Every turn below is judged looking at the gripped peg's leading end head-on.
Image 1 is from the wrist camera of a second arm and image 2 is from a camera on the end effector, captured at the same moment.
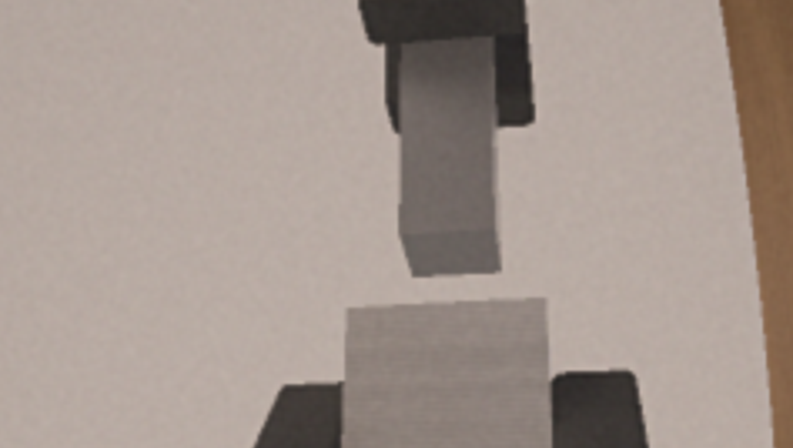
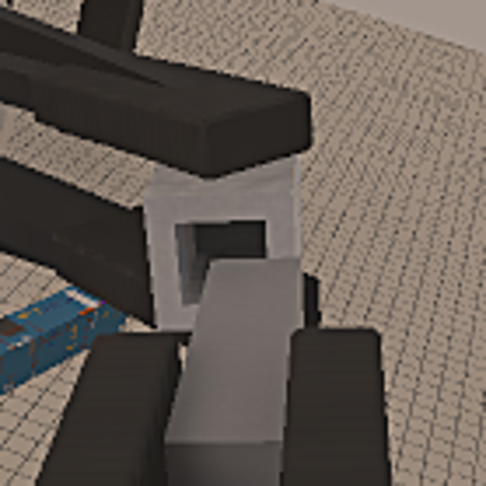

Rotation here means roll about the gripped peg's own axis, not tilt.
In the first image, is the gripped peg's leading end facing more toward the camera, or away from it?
toward
